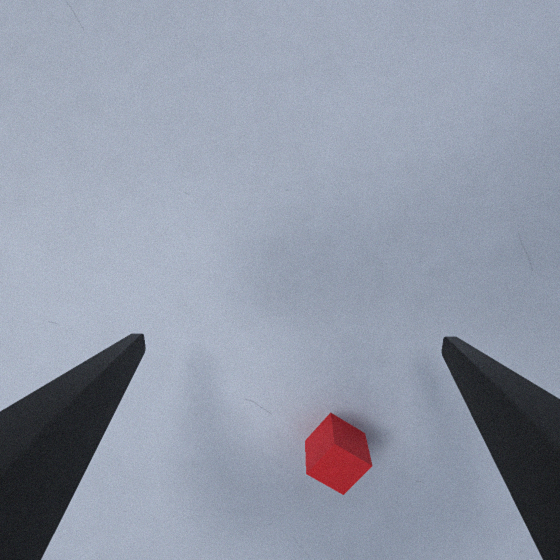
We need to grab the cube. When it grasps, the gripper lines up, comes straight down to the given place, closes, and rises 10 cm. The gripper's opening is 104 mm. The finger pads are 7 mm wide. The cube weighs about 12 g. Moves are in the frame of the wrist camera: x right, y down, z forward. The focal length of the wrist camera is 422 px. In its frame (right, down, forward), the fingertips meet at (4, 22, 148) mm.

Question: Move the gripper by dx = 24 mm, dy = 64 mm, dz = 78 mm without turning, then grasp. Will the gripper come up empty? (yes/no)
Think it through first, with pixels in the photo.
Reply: Open fingertips: (236, 438) and (431, 441)
Their height above the table: 5 mm
Way in: clear.
The fingers overlap it by 19 mm from their tips.
Width at the pads: 32 mm
Once gripped, the pads press on it head-on.
Weight: about 12 g
Center of mass: (336, 452), 3 mm horizontally from the middle of where it's gripped
The pads can hold that.
Answer: no
